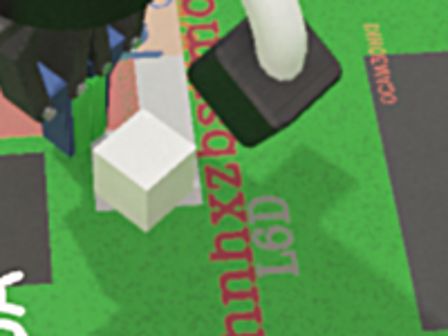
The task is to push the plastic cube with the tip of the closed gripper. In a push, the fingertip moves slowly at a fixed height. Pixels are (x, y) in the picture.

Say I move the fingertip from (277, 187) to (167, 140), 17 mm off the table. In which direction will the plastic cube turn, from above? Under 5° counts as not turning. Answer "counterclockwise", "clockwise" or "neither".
counterclockwise
